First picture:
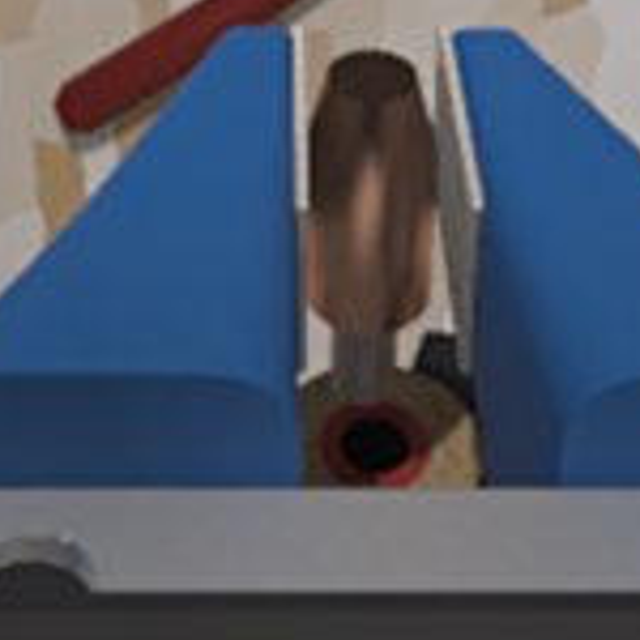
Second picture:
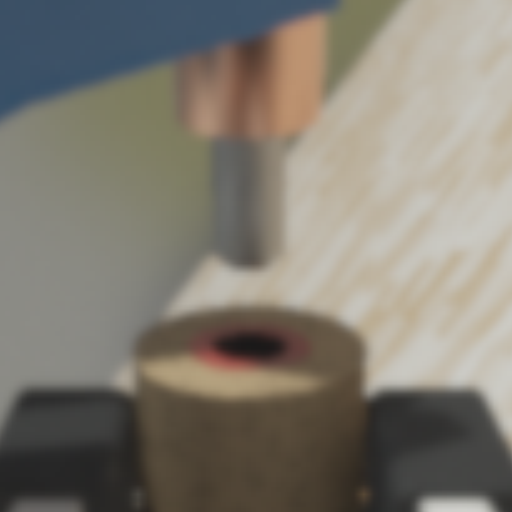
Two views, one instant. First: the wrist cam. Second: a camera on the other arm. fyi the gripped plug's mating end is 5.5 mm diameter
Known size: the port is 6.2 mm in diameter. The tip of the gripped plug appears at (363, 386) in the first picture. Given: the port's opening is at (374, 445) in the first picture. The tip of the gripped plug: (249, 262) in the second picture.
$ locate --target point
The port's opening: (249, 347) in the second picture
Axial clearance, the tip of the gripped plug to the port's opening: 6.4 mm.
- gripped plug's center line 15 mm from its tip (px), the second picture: (247, 61)
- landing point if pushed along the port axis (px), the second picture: (250, 341)
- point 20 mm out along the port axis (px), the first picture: (381, 264)
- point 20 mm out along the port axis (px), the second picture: (247, 85)
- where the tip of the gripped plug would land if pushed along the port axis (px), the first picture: (361, 441)
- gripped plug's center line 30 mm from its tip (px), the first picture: (371, 91)
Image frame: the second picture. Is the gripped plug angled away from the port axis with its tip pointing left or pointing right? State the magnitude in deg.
0.0°
